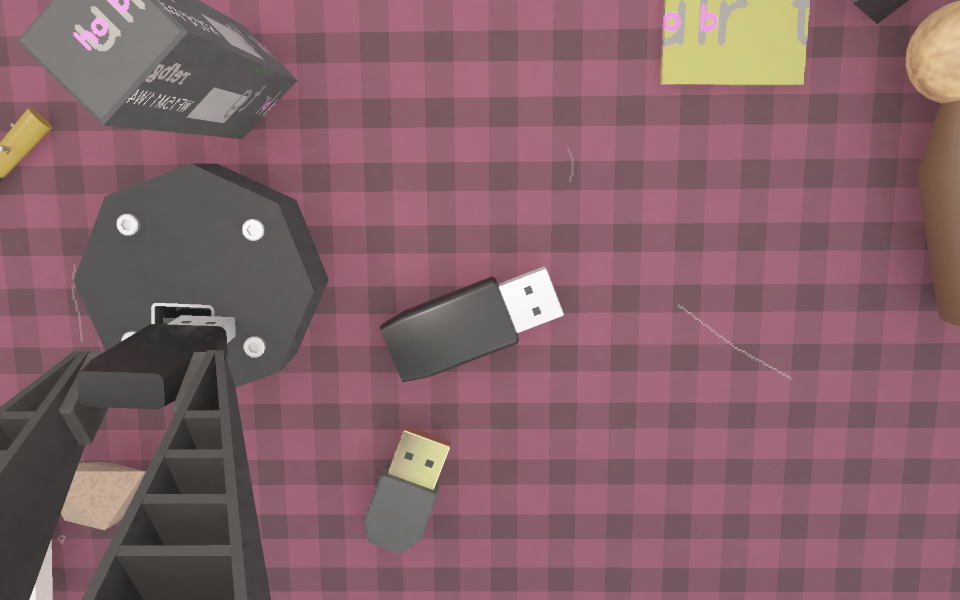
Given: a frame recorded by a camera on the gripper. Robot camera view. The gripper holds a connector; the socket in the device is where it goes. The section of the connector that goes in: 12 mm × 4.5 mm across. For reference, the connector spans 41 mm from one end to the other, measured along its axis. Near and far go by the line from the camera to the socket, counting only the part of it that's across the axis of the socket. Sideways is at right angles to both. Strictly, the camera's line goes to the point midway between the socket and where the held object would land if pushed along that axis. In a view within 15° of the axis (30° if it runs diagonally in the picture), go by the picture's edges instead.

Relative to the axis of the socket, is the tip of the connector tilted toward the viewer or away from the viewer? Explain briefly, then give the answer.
If it were straight, the connector would be seen about 23° from end-on
It's seen about 25° from end-on
Its back end leans 25 - 23 = 2° away from the viewer, so its tip points toward the viewer
=> toward
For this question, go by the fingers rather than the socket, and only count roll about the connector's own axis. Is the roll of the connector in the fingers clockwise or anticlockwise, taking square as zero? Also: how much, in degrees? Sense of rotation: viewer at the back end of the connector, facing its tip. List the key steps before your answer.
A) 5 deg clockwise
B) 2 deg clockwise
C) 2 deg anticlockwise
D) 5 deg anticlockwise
Across its tip, its midline runs from x=207, y=316 to x=208, y=335
Square in the fingers, that would run from x=207, y=315 to x=209, y=335
So it's rolled about 2° clockwise
=> B
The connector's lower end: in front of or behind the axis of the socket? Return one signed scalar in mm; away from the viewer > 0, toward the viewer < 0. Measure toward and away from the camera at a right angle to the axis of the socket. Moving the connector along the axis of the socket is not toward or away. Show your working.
Tip at x=208, y=325, socket at x=183, y=318
Gap along the axis ≈ 2.2 mm
Pushed straight in, it lands at x=211, y=323
Its miss has a component of 21.7 px toward the viewer
Scale that way ≈ 4.35 px/mm
Offset = 21.7 / 4.35 = 5.0 mm
=> -5.0
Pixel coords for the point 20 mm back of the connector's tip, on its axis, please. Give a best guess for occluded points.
x=171, y=352
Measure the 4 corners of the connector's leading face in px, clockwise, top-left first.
x=180, y=315, x=235, y=316, x=236, y=336, x=181, y=334
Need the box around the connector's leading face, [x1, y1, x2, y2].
[180, 315, 236, 336]
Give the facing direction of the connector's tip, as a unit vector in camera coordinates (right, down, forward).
[0.02, -0.23, 0.97]
